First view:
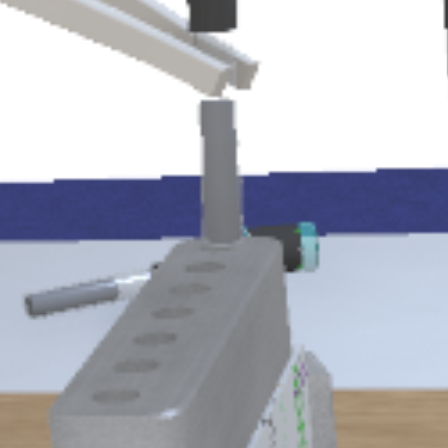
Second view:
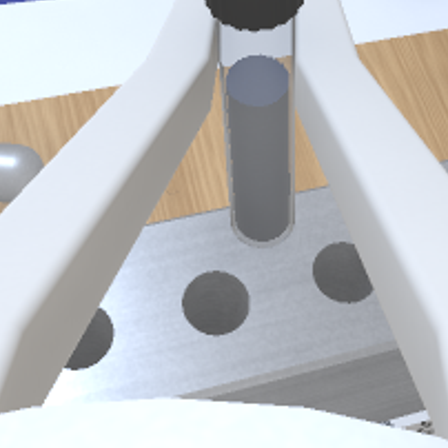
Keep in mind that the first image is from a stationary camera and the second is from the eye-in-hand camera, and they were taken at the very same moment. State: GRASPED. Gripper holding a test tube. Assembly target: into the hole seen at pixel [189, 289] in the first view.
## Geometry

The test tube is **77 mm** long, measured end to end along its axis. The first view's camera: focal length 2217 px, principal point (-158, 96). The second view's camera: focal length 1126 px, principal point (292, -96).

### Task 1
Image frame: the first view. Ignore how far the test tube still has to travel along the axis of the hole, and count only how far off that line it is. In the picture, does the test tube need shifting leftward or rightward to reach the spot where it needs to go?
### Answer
It needs shifting leftward.

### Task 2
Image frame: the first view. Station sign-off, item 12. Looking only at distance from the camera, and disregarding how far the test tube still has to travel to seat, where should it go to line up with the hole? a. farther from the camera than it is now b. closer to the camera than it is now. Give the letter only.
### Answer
b

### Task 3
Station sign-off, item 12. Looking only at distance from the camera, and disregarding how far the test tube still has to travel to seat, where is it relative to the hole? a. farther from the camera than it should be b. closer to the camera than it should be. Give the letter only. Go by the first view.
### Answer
a

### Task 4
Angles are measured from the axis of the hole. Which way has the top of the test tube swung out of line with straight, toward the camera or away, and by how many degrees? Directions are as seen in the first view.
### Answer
Away from the camera, 4.9°

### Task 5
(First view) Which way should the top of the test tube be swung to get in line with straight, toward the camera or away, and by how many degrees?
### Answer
Toward the camera, 4.9°

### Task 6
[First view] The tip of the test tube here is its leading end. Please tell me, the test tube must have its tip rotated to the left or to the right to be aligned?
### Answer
To the right.

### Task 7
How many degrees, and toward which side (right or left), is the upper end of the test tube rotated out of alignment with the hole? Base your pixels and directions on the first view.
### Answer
2.6° to the right
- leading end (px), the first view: (223, 243)
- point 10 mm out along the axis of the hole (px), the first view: (186, 256)
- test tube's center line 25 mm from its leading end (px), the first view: (219, 160)
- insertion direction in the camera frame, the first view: [0.12, 0.98, 0.16]
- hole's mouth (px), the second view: (345, 272)
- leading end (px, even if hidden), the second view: (262, 221)
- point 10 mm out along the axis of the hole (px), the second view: (352, 245)
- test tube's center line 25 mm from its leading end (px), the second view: (260, 143)
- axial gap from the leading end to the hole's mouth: 10 mm
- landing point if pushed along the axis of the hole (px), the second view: (258, 248)
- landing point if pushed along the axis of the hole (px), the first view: (226, 275)
